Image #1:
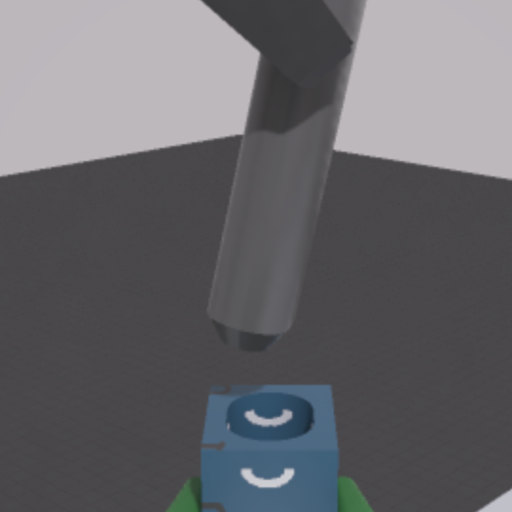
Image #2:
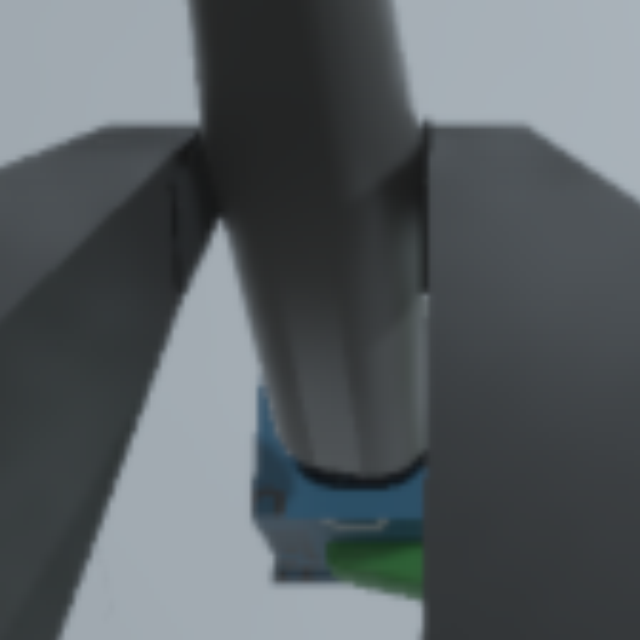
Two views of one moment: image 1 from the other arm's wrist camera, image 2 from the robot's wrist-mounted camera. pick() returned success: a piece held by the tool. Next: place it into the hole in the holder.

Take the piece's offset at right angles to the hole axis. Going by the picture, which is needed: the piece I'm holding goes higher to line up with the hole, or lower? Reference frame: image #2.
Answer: higher
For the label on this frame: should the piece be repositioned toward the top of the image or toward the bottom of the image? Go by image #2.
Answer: Top
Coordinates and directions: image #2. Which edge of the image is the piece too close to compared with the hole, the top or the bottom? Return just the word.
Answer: bottom
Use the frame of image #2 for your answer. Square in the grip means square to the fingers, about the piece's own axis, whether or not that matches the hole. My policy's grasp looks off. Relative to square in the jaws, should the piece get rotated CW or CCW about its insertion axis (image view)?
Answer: CCW
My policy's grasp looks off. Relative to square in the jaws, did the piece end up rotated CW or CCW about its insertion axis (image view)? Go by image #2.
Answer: CW
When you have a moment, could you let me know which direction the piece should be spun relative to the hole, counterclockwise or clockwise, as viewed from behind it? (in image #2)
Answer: Counterclockwise
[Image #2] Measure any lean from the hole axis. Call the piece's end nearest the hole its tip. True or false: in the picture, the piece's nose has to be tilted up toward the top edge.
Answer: True
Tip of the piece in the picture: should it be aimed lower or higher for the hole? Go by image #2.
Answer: higher
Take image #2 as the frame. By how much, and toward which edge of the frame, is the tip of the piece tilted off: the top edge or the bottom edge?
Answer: 12° toward the bottom edge
